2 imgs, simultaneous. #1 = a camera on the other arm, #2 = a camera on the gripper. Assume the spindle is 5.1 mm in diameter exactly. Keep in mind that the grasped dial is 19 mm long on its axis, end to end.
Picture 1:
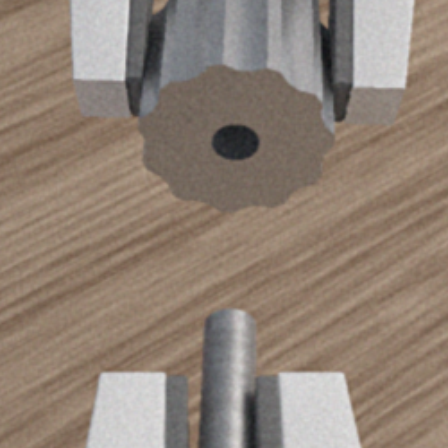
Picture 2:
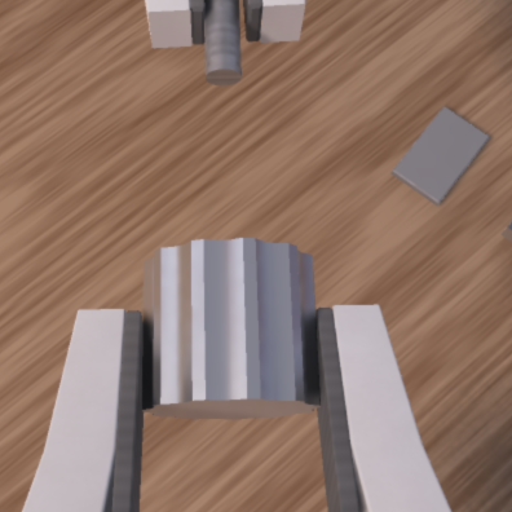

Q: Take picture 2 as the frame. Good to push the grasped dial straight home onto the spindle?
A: Yes. It's lined up and straight, so push it straight on.
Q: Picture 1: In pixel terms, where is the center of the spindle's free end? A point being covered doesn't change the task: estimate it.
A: [230, 326]
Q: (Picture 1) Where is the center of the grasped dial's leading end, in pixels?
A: [235, 142]
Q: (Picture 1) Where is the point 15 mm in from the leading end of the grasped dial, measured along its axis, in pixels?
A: [238, 59]
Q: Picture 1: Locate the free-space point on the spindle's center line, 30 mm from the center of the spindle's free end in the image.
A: [236, 123]
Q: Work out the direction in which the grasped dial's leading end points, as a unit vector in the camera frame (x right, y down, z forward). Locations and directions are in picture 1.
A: [-0.04, 0.74, -0.67]
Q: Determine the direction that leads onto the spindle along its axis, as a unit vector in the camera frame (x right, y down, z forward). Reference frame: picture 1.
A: [-0.04, 0.74, -0.67]
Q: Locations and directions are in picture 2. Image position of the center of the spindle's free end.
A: [223, 77]
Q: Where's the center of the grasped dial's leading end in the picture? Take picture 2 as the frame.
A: [228, 262]
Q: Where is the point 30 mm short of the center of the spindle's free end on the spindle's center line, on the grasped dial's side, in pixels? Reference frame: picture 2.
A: [228, 286]
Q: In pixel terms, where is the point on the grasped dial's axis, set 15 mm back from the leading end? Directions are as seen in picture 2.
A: [230, 378]
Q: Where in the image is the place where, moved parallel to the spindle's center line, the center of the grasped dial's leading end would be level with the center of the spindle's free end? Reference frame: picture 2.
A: [223, 77]
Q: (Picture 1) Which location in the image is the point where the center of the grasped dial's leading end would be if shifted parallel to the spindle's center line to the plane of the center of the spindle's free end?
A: [230, 326]
